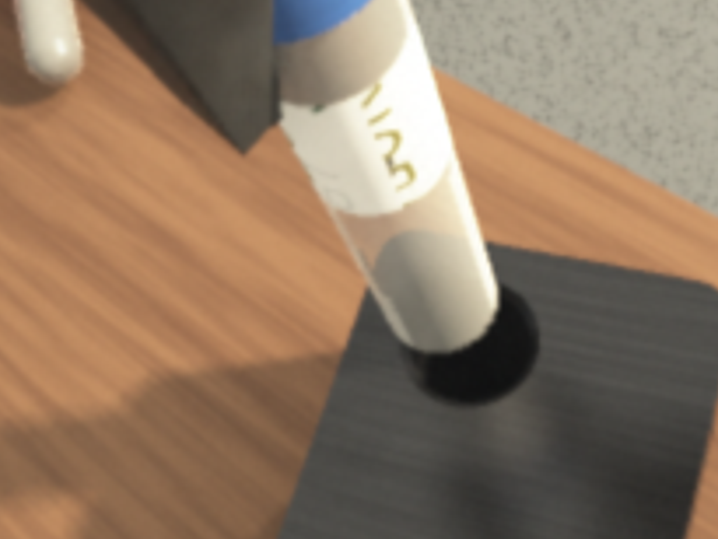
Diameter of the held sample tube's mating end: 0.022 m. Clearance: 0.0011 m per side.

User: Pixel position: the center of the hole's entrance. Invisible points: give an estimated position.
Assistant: (469, 341)
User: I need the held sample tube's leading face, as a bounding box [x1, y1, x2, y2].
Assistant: [393, 259, 491, 348]
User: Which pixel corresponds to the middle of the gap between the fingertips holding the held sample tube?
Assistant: (320, 19)
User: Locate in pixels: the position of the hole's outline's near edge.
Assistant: (490, 395)
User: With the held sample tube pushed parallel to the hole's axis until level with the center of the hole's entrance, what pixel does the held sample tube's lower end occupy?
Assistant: (443, 307)
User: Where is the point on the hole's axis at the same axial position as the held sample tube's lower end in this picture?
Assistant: (467, 337)
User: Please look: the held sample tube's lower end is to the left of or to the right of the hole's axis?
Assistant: Left
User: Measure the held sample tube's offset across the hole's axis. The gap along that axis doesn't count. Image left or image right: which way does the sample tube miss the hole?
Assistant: Image left
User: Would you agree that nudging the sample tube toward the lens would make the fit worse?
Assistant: No
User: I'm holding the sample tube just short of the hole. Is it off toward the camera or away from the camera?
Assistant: It's off away from the camera.
